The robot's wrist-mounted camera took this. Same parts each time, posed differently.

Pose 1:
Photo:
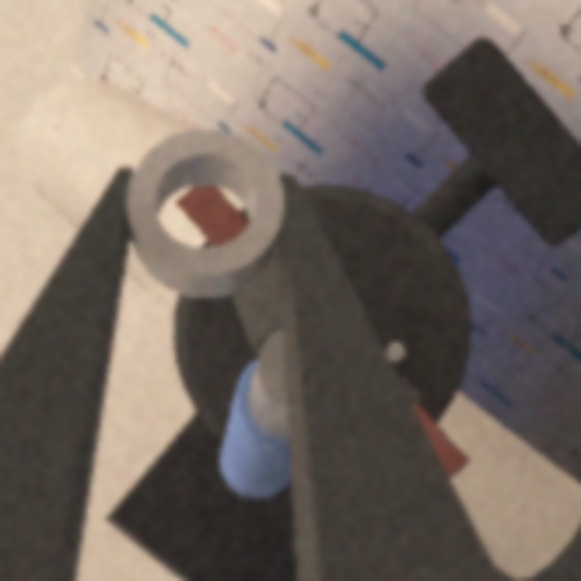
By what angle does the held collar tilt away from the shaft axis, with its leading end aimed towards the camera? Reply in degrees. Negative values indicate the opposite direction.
0

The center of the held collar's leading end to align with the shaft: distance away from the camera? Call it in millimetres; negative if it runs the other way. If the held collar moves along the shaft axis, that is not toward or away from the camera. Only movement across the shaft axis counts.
-18.2
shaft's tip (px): (304, 367)
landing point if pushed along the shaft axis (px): (204, 228)

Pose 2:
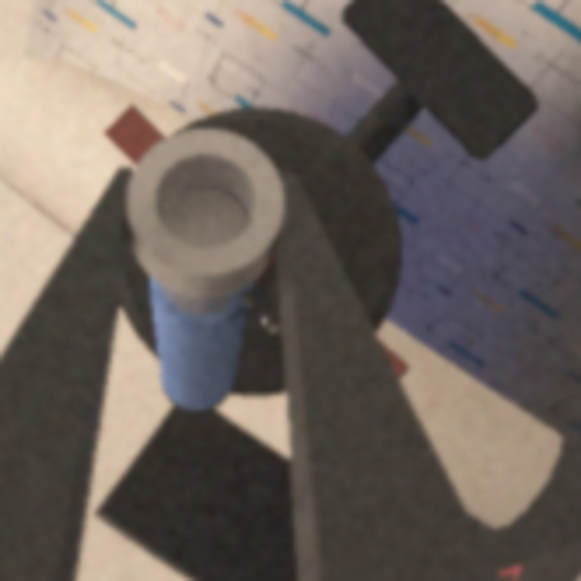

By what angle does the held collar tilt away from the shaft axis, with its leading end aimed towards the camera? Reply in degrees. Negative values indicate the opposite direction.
0

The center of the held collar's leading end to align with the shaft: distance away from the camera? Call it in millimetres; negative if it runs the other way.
0.0
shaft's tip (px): (204, 228)
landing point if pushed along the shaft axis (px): (204, 228)

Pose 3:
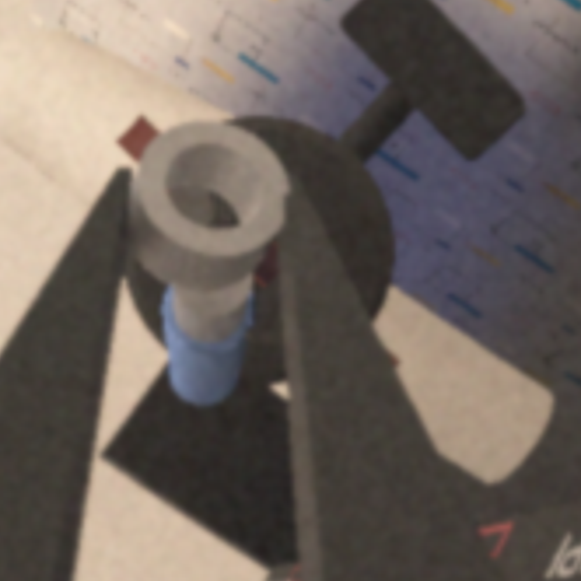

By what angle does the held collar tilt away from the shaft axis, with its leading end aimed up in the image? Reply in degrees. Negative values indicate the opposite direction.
-13

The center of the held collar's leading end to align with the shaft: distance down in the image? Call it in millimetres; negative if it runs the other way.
2.3
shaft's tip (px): (212, 277)
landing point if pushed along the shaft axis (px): (195, 264)
